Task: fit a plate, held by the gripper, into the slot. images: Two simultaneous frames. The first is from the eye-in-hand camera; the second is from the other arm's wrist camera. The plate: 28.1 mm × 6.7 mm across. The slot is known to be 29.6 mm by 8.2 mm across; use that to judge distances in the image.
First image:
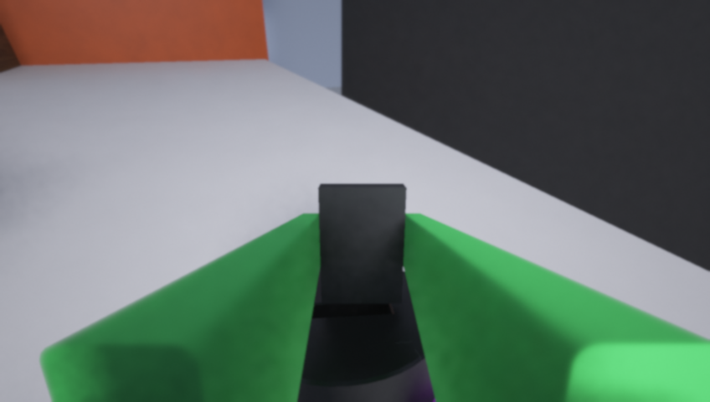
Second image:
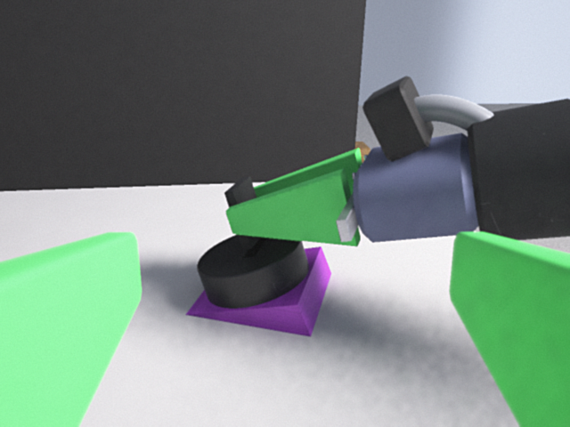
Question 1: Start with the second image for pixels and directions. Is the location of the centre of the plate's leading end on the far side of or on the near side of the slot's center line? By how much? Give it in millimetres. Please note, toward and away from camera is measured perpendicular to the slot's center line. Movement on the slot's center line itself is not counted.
4 mm to the far side
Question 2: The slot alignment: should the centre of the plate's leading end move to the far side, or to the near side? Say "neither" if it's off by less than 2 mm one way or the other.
near side
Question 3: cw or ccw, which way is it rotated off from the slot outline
cw
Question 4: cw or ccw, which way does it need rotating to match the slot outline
ccw
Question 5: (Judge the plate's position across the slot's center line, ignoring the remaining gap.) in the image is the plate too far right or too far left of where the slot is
too far right
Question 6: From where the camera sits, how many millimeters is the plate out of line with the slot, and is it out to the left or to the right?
1 mm, to the right
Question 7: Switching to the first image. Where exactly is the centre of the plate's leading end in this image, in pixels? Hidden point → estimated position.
[361, 298]
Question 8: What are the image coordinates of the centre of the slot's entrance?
[349, 308]
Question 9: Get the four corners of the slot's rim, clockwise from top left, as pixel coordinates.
[308, 303], [388, 299], [392, 312], [307, 317]
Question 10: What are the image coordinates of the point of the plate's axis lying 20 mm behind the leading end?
[361, 247]
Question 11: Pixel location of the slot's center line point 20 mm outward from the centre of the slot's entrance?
[349, 257]
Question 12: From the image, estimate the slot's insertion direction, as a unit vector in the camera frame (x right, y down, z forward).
[0.00, 0.97, 0.25]
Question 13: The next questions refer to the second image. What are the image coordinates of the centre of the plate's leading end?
[255, 239]
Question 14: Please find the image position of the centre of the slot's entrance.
[255, 246]
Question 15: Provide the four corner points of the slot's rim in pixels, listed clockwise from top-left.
[256, 238], [267, 236], [254, 256], [243, 257]
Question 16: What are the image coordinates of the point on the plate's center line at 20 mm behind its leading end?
[246, 213]
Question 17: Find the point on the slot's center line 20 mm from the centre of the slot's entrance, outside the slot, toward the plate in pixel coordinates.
[247, 220]
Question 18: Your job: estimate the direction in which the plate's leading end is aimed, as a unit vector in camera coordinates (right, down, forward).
[0.26, 0.91, 0.33]
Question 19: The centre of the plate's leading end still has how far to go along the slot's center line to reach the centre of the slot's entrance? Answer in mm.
3 mm
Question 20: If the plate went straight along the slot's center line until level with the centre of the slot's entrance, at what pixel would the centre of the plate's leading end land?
[256, 244]
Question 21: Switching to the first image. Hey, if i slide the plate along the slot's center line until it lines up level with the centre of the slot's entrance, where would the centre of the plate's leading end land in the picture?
[361, 306]
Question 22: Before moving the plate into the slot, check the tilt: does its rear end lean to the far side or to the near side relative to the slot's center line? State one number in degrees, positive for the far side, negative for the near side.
0
